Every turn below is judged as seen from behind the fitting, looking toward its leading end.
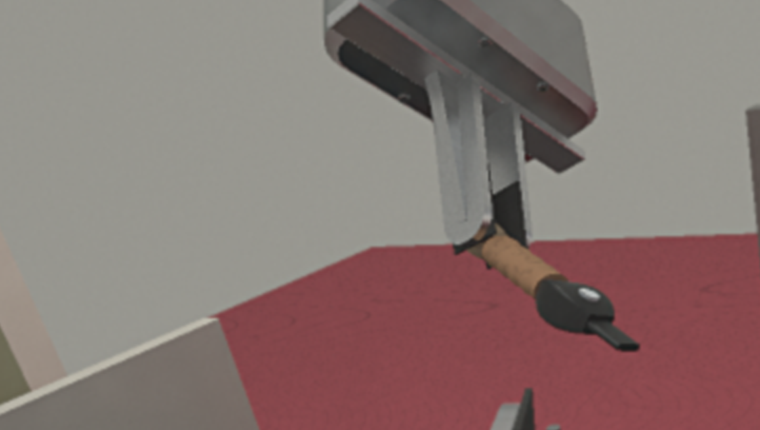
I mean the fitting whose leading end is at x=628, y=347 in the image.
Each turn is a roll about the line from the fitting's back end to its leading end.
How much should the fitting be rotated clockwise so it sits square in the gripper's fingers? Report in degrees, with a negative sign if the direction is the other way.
-14
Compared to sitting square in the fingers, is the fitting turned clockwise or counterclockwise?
clockwise
